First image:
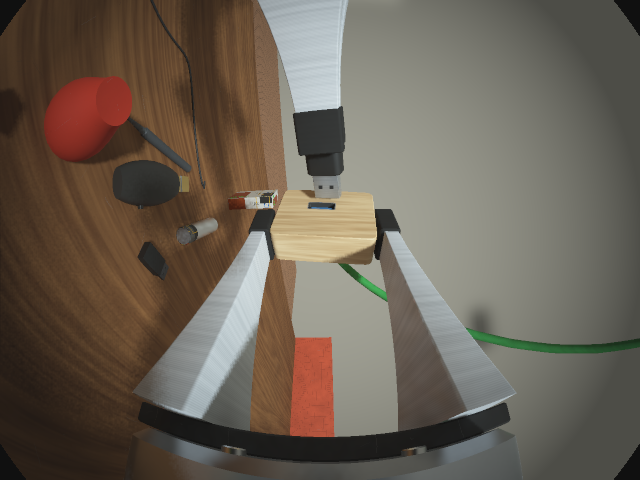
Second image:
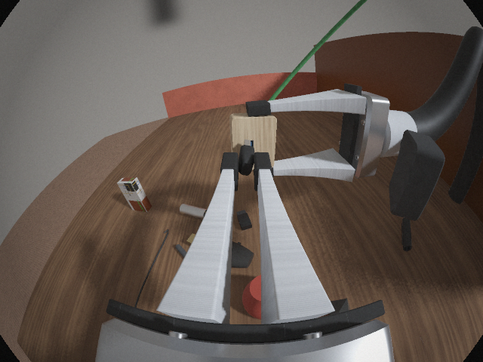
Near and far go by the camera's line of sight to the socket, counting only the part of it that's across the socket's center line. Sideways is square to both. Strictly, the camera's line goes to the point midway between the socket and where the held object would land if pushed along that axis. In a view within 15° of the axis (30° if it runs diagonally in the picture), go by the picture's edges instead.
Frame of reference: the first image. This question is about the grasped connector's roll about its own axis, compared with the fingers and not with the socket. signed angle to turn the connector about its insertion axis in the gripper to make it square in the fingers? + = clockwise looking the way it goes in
-11°
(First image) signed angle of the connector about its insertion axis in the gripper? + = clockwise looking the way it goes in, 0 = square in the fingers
+11°
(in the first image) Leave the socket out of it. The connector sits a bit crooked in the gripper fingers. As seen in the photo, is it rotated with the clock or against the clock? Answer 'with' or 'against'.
with
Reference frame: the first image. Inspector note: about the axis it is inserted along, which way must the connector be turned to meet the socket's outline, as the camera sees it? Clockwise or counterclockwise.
counterclockwise
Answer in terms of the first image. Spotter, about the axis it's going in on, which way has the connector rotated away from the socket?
Clockwise
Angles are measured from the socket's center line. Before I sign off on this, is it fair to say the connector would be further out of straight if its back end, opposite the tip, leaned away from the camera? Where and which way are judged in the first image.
Yes
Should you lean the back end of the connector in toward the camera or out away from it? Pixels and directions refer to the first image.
toward
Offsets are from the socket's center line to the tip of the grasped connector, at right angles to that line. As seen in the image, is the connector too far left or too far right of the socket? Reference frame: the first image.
Too far right
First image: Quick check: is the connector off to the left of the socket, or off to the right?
It's off to the right.
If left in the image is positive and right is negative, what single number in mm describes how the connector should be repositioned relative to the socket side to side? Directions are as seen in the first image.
+3 mm
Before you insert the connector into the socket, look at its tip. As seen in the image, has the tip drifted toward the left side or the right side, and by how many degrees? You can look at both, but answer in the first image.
The right side, 5 degrees
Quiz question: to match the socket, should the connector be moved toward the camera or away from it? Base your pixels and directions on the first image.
Toward it
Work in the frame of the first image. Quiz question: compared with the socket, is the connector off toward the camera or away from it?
Away from it
